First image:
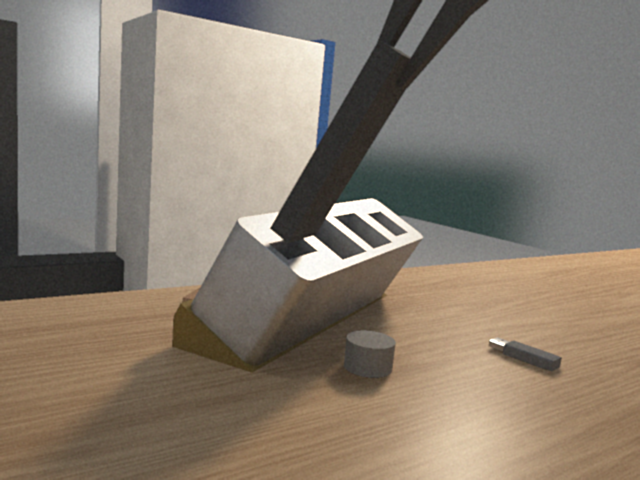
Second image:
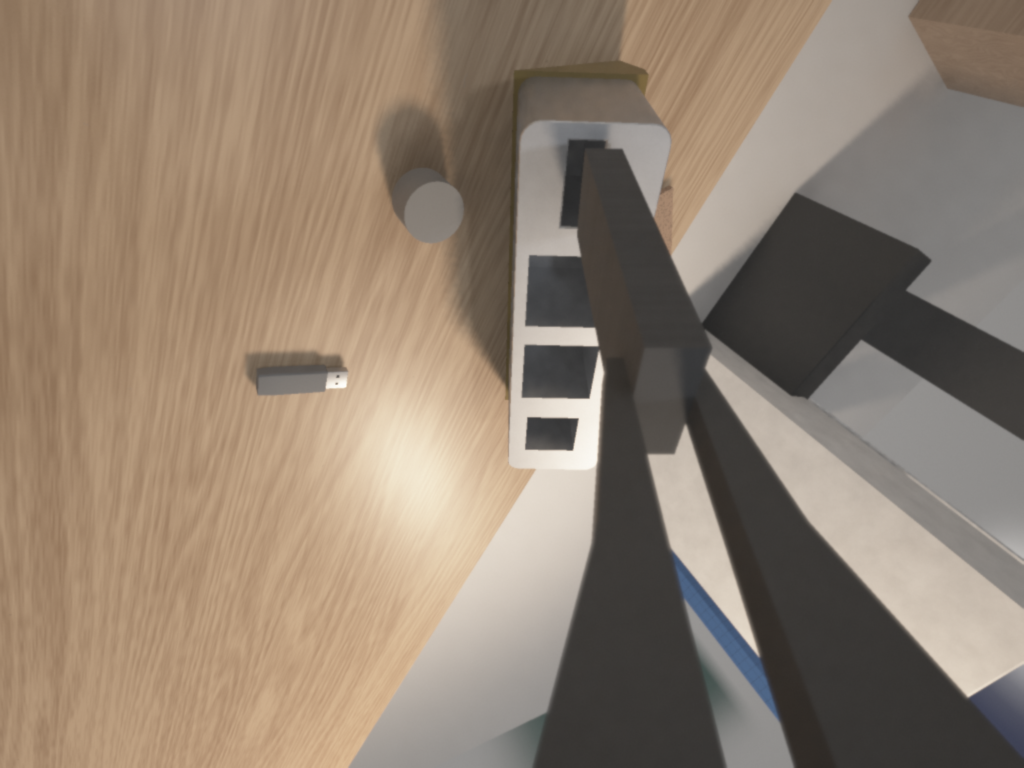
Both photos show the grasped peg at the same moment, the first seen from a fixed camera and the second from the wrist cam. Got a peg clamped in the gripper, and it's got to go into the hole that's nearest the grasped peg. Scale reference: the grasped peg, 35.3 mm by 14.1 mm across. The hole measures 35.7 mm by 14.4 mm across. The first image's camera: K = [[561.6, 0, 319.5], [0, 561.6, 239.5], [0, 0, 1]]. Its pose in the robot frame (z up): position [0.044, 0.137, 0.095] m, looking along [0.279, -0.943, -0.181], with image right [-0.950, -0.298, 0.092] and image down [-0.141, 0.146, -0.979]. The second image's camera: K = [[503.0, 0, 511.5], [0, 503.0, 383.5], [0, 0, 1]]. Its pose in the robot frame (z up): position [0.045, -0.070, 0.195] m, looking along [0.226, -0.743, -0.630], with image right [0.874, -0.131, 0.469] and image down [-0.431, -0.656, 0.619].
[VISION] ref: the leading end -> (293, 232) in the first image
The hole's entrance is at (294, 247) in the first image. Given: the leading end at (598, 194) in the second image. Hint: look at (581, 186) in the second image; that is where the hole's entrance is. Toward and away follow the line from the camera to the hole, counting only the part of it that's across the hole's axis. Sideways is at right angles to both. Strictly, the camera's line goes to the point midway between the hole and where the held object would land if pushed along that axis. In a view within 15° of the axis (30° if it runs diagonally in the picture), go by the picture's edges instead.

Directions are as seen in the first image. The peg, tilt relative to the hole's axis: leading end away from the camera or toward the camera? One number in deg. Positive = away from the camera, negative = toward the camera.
0
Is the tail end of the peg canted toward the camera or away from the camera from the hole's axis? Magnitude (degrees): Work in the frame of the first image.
0 deg
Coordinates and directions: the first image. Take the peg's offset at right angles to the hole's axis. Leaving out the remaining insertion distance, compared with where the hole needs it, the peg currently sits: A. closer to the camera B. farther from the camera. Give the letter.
B
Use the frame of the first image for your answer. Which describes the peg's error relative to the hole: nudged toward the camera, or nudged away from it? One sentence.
It's nudged away from the camera.
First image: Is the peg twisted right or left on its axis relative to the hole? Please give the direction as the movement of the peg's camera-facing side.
Right
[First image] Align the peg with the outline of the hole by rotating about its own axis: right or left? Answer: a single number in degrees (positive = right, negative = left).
-2
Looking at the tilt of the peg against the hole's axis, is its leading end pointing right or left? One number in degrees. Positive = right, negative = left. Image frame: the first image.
0
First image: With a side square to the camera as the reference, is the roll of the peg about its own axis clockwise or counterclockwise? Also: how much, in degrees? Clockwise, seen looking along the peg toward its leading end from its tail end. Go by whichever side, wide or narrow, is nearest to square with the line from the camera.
21 deg clockwise
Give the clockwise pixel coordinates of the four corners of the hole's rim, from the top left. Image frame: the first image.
(269, 243), (300, 236), (317, 250), (288, 259)
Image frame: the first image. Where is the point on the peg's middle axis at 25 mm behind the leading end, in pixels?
(313, 197)
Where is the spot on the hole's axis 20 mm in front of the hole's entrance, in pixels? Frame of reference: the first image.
(311, 220)
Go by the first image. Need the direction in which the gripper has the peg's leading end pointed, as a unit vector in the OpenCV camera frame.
[-0.49, 0.79, 0.37]
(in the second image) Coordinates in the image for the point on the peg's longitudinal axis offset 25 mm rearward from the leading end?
(606, 223)
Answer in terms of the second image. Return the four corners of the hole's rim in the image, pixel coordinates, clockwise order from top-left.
(569, 140), (606, 141), (593, 228), (560, 227)
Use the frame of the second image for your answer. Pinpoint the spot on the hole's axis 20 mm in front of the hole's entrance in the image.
(587, 208)
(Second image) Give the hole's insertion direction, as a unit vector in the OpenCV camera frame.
[0.00, -0.69, 0.72]
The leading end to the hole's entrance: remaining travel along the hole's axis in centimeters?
0.71 cm
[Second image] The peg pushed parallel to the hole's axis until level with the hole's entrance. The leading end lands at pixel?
(596, 187)
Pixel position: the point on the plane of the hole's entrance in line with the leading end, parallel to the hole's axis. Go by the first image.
(287, 241)
